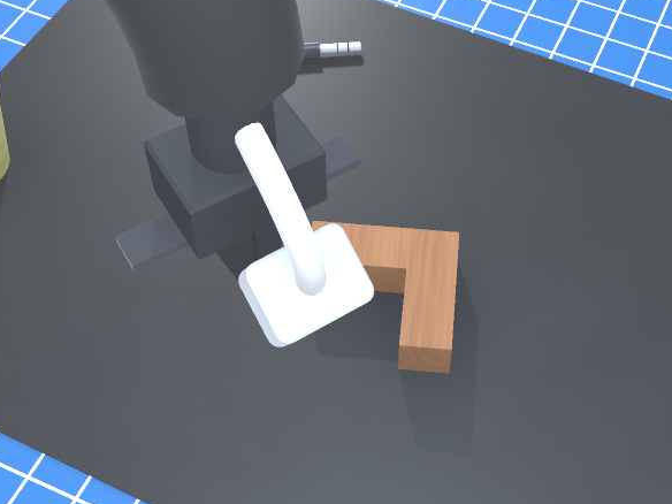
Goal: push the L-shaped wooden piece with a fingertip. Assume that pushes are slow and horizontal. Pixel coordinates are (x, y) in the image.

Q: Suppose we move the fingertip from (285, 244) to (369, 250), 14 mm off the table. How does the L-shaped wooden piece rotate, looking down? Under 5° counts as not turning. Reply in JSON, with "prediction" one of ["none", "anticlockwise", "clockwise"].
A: {"prediction": "clockwise"}
